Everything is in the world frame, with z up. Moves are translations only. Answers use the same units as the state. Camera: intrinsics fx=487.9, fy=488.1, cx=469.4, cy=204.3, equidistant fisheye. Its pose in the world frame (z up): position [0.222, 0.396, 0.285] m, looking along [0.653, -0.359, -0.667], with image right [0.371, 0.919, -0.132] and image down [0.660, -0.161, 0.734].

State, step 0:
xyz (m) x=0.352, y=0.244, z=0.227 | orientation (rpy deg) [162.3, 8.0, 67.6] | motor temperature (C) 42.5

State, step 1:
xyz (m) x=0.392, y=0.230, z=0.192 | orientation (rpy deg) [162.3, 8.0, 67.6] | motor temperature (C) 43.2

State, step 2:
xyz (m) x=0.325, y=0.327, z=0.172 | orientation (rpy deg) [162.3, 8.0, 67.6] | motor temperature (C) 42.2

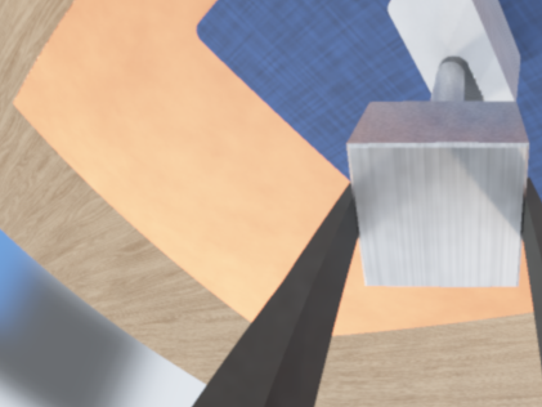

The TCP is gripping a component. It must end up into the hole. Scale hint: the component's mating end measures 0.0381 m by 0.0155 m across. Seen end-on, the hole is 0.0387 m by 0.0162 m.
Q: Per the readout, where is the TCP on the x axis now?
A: 0.325
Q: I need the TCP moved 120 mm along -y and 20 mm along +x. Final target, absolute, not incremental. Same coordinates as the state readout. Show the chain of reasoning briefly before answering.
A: Now at x=0.325, y=0.327, z=0.172
Move by x=0.020, y=-0.120, z=0.000
x: 0.325 + 0.020 = 0.345
y: 0.327 - 0.120 = 0.207
z: 0.172 + 0.000 = 0.172
Answer: x=0.345, y=0.207, z=0.172
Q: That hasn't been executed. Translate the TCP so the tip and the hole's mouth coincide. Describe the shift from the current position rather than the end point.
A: x=0.000, y=0.006, z=-0.008
